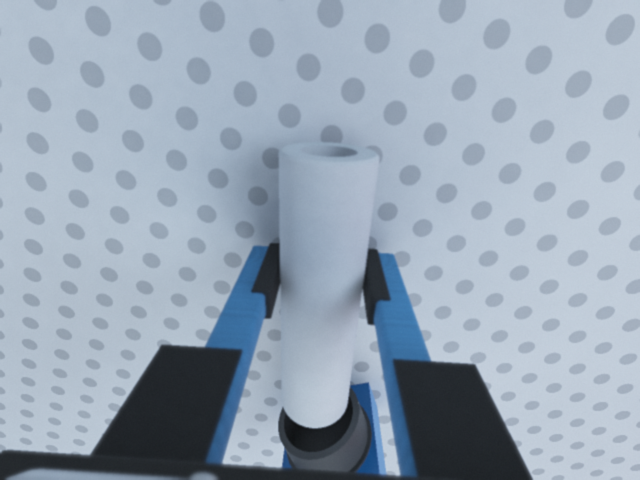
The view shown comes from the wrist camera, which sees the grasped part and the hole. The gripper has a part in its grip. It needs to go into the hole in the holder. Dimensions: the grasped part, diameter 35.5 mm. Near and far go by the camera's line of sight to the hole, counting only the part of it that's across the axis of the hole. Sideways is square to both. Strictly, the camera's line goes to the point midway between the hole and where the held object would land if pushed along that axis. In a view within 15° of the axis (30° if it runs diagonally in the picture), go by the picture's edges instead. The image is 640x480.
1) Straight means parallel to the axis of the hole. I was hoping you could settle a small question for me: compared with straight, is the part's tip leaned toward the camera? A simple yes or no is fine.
No
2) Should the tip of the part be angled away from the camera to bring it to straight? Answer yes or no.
no
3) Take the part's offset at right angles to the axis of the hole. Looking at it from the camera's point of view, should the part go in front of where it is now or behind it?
front
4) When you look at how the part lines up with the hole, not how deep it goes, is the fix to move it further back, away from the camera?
No
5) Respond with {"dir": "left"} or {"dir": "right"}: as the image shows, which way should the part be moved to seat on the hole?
{"dir": "left"}
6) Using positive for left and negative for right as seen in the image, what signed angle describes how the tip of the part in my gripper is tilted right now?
18°
